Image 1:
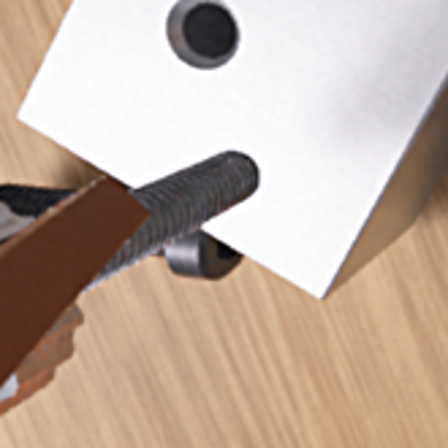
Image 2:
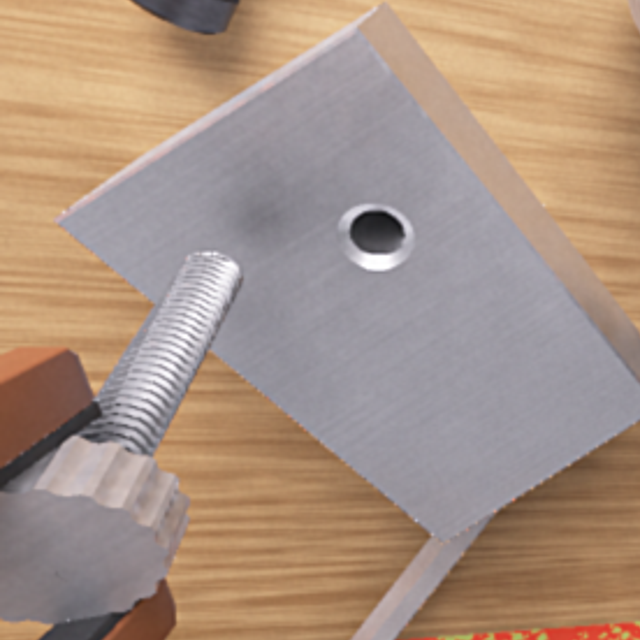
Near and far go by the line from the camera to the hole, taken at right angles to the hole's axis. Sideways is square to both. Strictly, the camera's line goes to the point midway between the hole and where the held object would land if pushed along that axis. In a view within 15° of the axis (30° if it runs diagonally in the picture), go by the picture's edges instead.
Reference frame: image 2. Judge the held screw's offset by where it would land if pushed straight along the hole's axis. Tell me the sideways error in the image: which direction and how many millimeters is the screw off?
Left, 17.1 mm

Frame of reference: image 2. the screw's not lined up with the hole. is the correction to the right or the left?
to the right

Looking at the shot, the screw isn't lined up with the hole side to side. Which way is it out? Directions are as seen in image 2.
Left

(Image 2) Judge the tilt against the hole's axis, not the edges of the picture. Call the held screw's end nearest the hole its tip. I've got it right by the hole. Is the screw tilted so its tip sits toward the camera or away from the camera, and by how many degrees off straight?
Tip toward the camera, 6°

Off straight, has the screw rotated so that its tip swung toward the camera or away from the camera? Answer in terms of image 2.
Toward the camera

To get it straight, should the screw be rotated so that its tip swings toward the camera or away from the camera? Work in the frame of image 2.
Away from the camera

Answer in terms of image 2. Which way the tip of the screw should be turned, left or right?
It should be turned to the right.
